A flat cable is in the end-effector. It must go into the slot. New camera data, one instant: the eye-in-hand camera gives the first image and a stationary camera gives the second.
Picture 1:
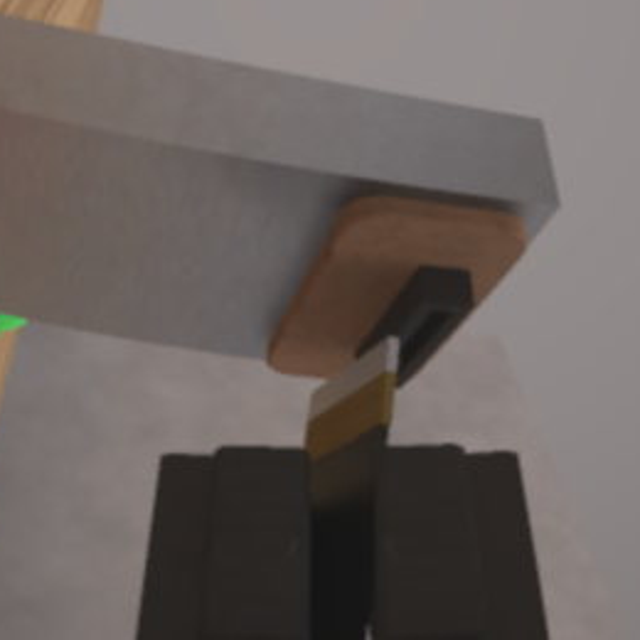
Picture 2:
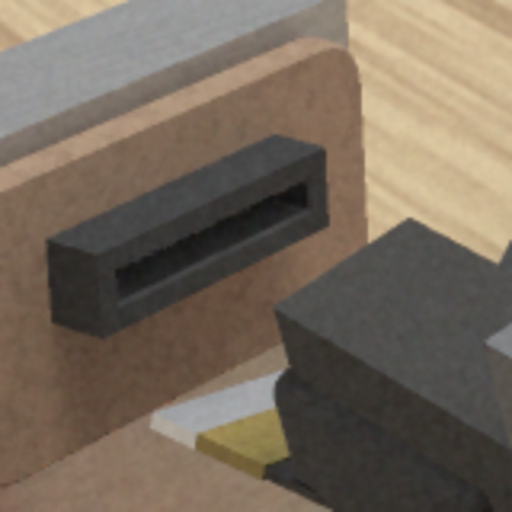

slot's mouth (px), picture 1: x=410, y=350
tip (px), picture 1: x=352, y=368
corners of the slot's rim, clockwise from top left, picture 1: x=432, y=311, x=451, y=313, x=391, y=382, x=374, y=380
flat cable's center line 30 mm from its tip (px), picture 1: x=319, y=625
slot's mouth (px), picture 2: x=217, y=240
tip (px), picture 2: x=240, y=391
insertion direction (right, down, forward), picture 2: [-0.76, -0.12, 0.64]
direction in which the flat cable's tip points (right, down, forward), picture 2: [-0.77, -0.23, 0.59]
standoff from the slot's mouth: 5 mm
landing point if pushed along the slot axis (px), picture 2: x=186, y=373
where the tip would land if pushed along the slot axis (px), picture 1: x=351, y=328
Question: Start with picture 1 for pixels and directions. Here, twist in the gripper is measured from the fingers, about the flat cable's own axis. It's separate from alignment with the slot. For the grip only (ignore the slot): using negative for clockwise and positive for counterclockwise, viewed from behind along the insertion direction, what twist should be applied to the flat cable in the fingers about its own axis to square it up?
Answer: 26°
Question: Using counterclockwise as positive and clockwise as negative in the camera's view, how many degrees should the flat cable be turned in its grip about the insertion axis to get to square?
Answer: +26°
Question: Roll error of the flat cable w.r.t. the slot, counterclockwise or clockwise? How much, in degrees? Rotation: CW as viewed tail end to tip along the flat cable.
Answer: clockwise, 10 degrees
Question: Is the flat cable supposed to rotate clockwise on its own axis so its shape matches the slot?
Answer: no
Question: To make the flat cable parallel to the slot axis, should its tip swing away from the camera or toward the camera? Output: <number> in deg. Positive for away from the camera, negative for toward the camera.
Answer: -1
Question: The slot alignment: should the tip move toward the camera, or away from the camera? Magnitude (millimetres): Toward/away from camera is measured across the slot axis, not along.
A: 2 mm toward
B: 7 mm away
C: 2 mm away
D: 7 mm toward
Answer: B
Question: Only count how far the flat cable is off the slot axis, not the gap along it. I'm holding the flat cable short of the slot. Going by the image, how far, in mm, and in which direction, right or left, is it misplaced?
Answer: 7 mm, left
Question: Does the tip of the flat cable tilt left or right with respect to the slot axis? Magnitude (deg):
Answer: right, 7 degrees
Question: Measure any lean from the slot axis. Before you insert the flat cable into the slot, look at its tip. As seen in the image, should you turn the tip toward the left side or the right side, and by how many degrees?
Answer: The left side, 7 degrees
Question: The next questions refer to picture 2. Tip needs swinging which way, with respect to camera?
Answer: Away from the camera.
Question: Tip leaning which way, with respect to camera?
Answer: Toward the camera.
